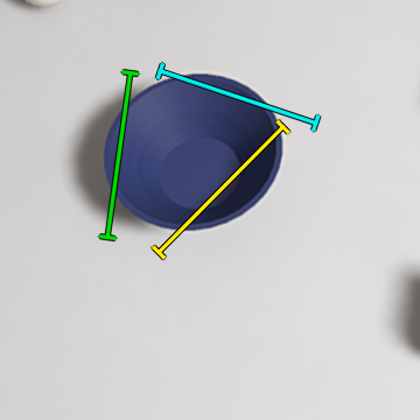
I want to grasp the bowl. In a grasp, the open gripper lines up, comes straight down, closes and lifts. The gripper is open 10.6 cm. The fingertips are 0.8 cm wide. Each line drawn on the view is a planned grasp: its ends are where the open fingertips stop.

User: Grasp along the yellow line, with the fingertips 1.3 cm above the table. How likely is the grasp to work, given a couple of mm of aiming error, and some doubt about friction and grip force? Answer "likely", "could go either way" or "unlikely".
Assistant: likely
